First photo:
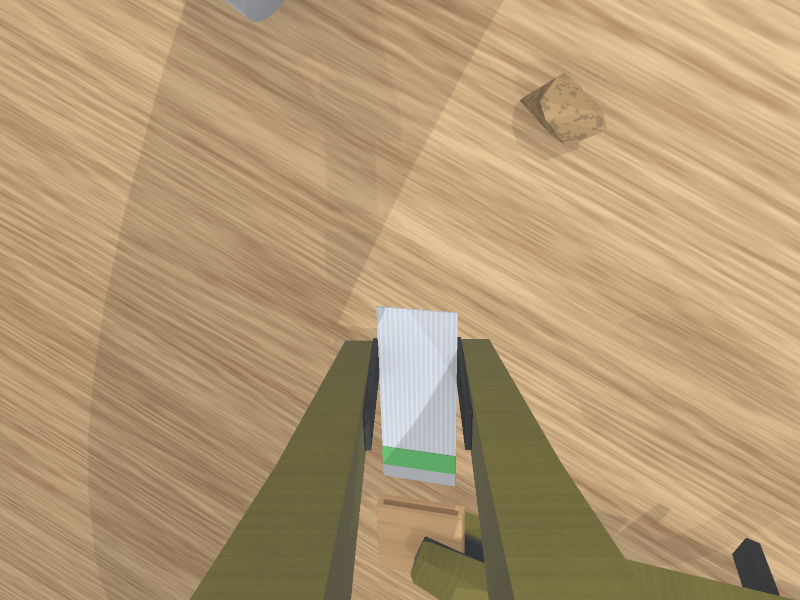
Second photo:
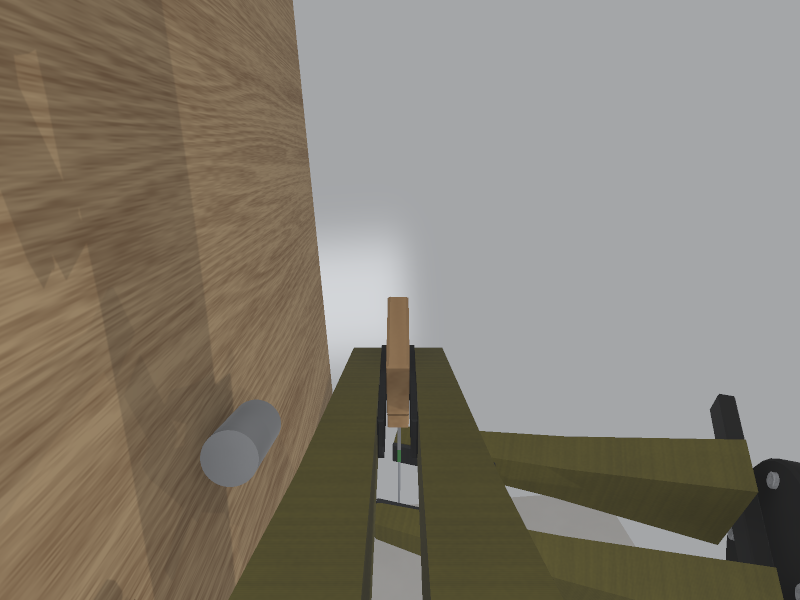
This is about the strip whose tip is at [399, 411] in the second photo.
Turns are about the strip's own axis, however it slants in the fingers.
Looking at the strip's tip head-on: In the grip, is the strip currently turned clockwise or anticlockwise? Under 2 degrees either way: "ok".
Anticlockwise
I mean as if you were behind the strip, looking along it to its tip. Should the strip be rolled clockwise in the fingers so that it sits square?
No
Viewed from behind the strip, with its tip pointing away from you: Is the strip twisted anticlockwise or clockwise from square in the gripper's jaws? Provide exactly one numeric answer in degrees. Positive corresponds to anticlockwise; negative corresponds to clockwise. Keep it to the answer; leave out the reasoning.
-13.4
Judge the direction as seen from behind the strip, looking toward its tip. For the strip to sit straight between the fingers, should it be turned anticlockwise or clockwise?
Anticlockwise
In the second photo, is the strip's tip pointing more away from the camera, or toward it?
Toward
